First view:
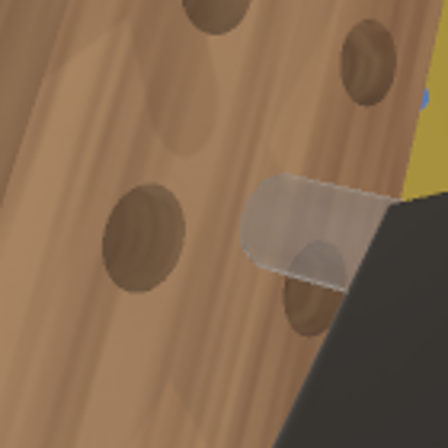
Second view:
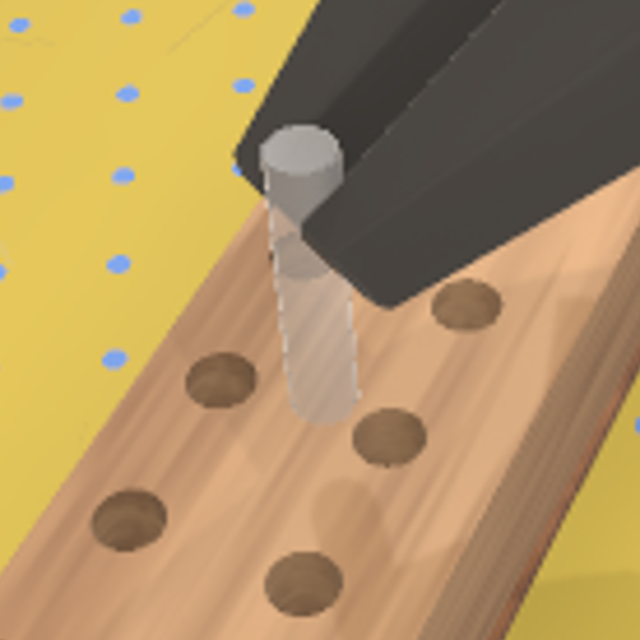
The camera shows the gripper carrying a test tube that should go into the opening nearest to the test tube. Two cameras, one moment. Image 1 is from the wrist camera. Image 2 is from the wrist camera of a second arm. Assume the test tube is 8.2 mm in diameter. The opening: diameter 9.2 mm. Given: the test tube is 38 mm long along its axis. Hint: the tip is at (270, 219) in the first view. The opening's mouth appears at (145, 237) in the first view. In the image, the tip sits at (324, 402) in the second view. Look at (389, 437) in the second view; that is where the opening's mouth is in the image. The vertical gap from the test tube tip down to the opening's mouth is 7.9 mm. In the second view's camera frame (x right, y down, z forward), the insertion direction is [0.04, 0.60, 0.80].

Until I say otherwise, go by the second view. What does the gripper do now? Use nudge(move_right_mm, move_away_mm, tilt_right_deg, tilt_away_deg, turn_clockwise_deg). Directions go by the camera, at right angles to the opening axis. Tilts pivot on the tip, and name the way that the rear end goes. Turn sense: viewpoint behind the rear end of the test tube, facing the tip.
nudge(7.3, -0.1, -1, -6, 0)
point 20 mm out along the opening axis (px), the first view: (316, 260)
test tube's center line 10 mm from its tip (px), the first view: (355, 241)
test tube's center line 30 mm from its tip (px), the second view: (305, 206)
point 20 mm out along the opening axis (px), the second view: (379, 329)
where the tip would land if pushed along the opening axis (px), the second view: (329, 443)
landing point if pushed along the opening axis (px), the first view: (207, 212)
